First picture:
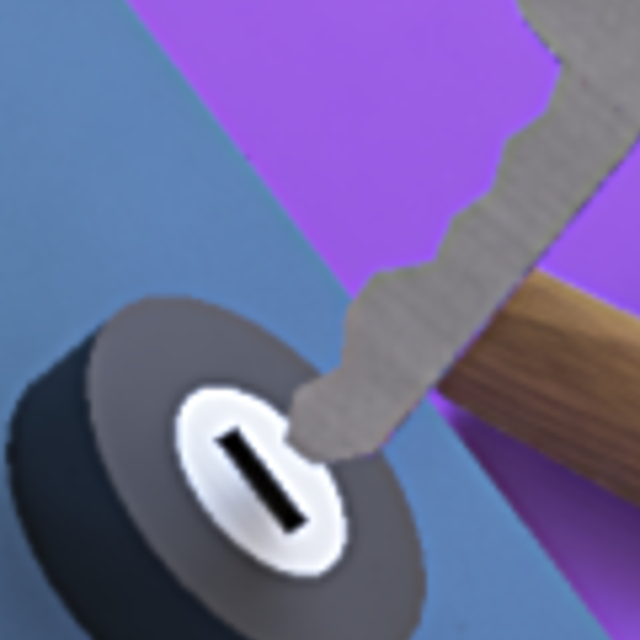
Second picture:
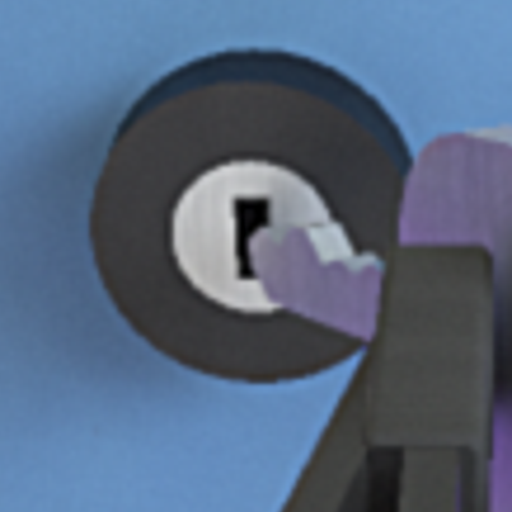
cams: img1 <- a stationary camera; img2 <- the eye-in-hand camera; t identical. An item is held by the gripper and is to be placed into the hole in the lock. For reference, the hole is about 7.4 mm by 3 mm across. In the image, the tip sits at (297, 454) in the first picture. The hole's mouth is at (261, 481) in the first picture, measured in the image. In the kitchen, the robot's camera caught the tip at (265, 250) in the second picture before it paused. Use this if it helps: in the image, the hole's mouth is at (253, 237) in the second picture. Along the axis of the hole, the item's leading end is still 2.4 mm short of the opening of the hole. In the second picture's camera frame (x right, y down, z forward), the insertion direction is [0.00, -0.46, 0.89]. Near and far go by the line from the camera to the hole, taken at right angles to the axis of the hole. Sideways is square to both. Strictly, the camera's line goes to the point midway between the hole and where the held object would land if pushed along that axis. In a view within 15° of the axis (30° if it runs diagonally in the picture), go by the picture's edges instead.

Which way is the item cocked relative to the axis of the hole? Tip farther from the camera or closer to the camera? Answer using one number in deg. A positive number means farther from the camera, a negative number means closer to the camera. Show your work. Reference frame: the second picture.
Tip at (265, 250)
30 mm back along its center line: (437, 309)
If it were straight, that would be at (224, 426)
The difference has a component of 132.3 px closer to the camera
At about 12.78 px/mm, that's 132.3 / 12.78 = 10.4 mm
Its back end leans asin(10.4 / 30) = 20° that way, so its tip points farther from the camera
Answer: 20
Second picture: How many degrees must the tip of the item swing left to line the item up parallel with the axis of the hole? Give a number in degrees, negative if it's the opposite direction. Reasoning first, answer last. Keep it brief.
Tip at (265, 250)
30 mm back along its center line: (437, 309)
If it were straight, that would be at (224, 426)
The difference has a component of 179.2 px right
At about 14.27 px/mm, that's 179.2 / 14.27 = 12.6 mm
Its back end leans asin(12.6 / 30) = 25° that way, so its tip points left
Answer: -25
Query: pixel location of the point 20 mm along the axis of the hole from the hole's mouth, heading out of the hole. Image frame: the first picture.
(485, 303)
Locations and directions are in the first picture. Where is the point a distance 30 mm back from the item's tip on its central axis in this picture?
(616, 75)
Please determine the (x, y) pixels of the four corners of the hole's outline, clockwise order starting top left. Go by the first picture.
(212, 439), (236, 425), (309, 522), (287, 537)
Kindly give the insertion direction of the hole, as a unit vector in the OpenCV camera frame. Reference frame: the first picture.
[-0.72, 0.49, 0.49]
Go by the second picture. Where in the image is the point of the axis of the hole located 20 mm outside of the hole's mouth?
(226, 346)
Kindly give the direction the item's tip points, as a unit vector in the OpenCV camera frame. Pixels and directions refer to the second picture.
[-0.49, -0.19, 0.85]
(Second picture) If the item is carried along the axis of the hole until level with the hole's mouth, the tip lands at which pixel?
(268, 237)
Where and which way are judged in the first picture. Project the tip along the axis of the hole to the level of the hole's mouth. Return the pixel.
(271, 475)
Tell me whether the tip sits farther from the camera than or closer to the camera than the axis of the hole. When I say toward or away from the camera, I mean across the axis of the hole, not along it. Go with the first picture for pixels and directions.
Farther
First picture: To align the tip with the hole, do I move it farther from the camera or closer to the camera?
Closer
